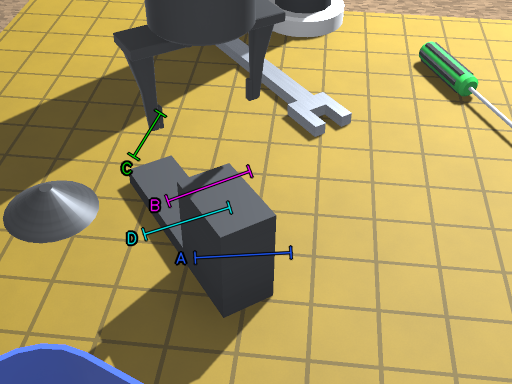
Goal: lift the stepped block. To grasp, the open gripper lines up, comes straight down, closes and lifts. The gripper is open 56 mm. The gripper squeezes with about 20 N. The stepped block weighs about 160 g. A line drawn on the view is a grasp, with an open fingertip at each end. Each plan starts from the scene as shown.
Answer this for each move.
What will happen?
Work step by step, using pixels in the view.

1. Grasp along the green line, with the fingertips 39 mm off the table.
Open fingertips: (133, 156) and (160, 113)
Way in: clear.
Between the pads: nothing. They close 27 mm short of it.
Answer: The fingers miss it, and close on air.

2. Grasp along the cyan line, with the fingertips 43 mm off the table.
Open fingertips: (144, 234) and (229, 207)
Way in: a finger hits the stepped block at (228, 174).
Answer: A finger hits the stepped block on the way in.
